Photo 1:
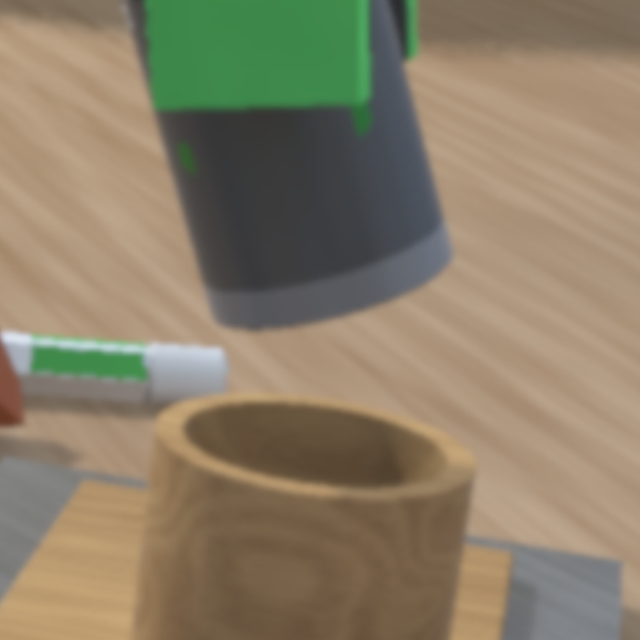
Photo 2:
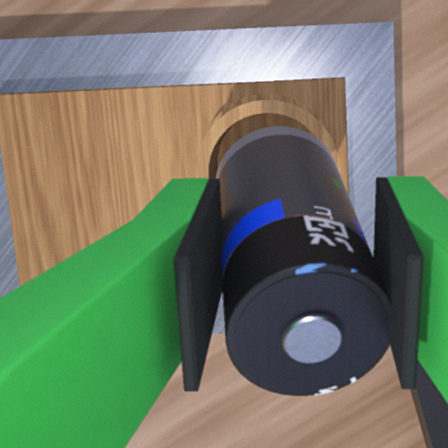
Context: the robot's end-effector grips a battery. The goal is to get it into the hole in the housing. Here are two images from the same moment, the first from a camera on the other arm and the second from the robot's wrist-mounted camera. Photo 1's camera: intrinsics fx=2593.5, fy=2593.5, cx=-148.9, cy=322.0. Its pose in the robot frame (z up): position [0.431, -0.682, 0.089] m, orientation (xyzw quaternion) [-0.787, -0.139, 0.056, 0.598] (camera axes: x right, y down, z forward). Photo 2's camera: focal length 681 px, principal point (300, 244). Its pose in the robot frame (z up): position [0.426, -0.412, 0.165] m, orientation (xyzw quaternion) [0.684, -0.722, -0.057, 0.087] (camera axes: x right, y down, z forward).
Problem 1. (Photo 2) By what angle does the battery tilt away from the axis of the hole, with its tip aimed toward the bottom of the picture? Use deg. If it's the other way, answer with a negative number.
-21
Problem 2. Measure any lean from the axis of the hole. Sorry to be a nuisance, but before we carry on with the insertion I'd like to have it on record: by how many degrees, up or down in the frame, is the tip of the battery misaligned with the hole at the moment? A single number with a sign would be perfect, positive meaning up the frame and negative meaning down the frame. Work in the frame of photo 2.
+21°
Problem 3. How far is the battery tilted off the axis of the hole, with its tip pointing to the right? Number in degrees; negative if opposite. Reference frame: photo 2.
-5
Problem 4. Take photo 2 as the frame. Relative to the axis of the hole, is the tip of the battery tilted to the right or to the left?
Left
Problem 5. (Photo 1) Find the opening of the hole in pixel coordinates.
(314, 442)
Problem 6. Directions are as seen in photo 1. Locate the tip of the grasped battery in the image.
(331, 286)
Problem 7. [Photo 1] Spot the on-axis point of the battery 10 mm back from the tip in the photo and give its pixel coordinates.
(307, 197)
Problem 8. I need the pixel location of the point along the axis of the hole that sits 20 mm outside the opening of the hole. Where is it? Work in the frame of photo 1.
(338, 264)
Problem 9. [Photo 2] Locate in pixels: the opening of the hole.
(268, 173)
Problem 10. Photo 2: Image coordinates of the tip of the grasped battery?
(277, 182)
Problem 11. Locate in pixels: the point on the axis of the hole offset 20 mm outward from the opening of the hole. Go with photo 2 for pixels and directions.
(268, 183)
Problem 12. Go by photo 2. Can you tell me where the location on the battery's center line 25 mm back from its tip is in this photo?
(291, 246)
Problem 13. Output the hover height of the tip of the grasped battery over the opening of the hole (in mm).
17.9
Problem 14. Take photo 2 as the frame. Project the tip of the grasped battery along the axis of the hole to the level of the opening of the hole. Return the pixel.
(275, 174)
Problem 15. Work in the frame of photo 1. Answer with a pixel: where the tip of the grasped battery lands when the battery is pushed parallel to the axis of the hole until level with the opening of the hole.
(310, 447)
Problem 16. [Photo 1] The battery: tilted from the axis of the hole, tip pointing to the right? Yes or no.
Yes
